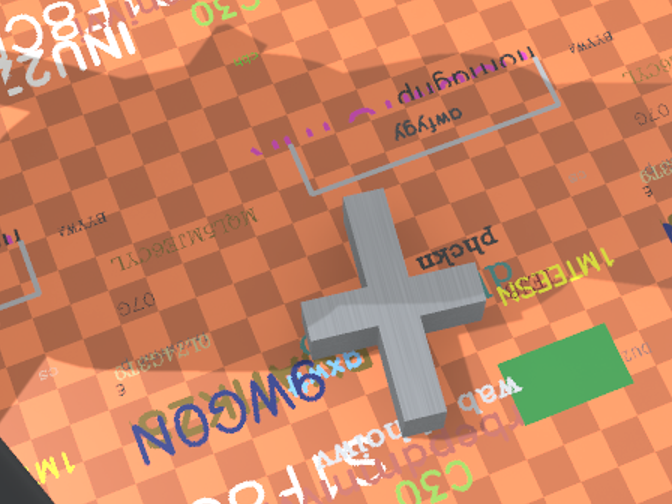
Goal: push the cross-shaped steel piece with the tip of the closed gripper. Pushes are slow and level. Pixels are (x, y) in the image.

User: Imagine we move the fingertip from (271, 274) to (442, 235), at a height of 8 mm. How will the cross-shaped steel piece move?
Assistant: It slides, and turns clockwise by about 50° (seen from above).
